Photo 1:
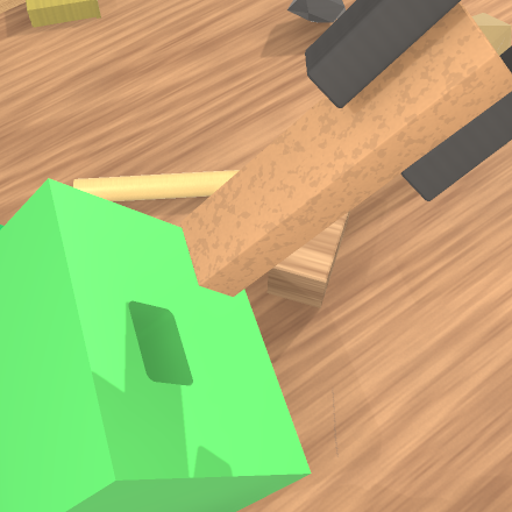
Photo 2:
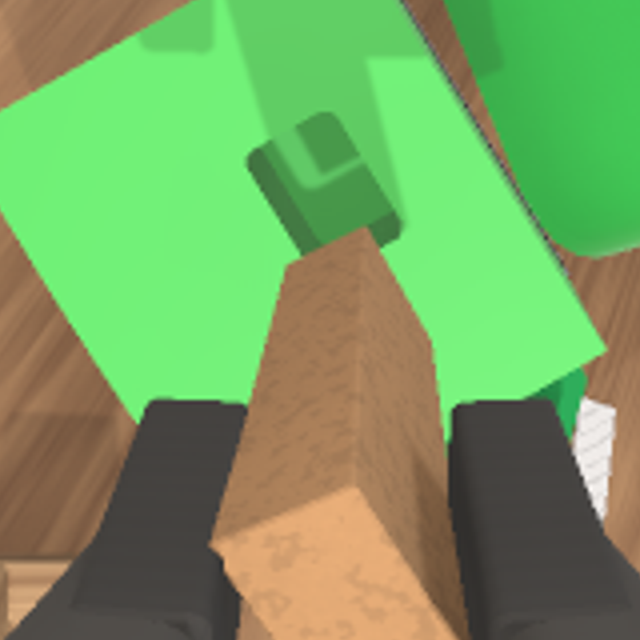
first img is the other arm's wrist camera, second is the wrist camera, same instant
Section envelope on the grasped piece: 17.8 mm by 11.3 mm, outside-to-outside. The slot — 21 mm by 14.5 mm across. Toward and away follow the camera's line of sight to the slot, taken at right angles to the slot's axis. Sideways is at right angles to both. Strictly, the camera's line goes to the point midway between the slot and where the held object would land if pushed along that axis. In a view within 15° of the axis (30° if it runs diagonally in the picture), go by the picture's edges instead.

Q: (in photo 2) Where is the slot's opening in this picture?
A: (324, 195)
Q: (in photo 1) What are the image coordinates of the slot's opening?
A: (161, 343)
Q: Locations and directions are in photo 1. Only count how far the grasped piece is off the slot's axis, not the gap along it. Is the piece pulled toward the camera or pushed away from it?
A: pushed
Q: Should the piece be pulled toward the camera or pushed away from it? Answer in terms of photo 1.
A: pulled
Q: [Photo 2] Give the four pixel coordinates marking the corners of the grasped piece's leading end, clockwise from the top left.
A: (284, 264), (365, 224), (433, 343), (353, 382)
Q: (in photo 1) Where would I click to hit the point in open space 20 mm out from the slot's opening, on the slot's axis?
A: (221, 298)
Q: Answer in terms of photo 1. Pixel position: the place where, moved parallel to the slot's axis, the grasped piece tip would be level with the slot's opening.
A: (151, 303)
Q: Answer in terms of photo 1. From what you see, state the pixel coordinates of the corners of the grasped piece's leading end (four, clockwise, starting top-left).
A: (179, 221), (213, 236), (233, 298), (198, 286)
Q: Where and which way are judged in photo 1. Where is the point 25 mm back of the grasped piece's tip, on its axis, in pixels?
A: (289, 193)
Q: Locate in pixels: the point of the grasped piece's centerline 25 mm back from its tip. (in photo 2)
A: (355, 379)
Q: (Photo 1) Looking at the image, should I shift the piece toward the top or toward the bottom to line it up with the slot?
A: Shift it toward the bottom of the image.
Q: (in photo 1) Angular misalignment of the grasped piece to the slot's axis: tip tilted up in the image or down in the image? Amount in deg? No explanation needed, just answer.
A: 0°
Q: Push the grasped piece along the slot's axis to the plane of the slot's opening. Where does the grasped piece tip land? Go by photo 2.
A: (361, 262)
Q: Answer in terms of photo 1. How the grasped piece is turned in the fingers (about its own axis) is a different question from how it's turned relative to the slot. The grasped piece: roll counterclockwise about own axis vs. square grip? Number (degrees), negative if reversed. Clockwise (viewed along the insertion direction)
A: 28
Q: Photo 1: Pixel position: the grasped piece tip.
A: (206, 259)
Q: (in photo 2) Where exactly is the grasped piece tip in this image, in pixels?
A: (359, 305)
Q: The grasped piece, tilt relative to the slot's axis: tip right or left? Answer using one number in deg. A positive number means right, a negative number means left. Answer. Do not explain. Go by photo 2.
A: 0
